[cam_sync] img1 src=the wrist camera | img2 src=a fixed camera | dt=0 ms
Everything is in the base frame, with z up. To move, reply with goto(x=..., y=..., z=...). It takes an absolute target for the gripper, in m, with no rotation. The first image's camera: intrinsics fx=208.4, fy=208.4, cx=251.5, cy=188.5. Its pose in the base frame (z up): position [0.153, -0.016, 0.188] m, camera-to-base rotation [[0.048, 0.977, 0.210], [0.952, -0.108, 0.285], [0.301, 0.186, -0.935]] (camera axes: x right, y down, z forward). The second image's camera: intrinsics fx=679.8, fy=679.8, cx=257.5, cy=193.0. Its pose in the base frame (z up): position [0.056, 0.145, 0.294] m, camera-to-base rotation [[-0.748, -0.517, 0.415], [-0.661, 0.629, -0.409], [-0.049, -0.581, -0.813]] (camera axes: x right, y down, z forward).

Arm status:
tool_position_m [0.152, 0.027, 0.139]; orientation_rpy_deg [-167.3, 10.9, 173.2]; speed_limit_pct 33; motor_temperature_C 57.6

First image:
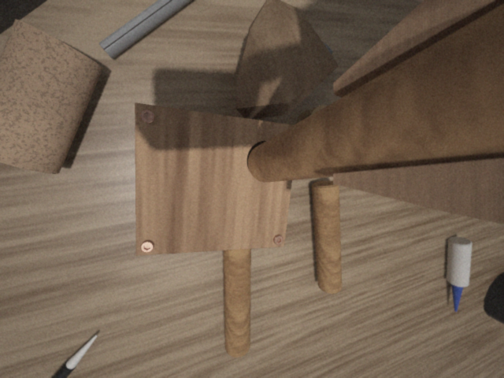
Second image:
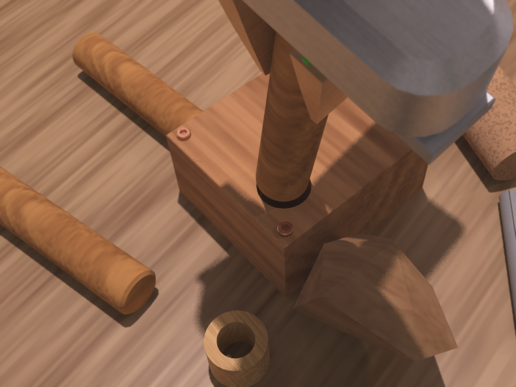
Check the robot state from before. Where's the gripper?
[0.152, 0.027, 0.139]
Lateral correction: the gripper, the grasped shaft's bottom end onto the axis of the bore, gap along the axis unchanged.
goto(x=0.150, y=0.028, z=0.139)
